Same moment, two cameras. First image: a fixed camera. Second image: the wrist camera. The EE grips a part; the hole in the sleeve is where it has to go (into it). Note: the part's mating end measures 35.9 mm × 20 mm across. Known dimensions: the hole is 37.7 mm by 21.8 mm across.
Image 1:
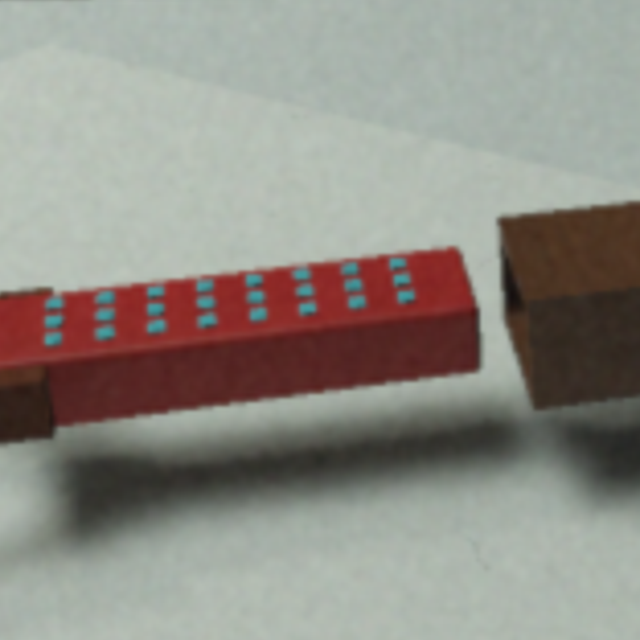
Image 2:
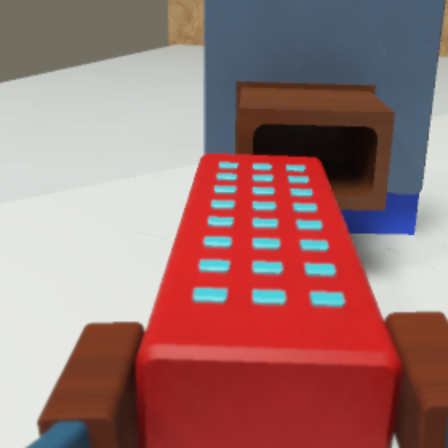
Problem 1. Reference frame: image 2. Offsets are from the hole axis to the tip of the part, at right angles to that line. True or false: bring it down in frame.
False

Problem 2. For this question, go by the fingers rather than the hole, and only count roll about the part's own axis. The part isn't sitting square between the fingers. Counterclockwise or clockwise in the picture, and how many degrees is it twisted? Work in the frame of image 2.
Clockwise, 4°

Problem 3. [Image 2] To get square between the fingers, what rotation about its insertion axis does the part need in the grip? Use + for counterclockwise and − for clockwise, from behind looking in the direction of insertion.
4°

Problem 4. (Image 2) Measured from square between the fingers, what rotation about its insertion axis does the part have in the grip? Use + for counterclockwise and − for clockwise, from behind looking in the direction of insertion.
-4°

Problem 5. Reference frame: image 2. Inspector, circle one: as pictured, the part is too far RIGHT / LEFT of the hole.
Left

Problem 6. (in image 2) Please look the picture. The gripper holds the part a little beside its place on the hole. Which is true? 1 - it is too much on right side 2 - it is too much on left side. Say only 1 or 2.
2
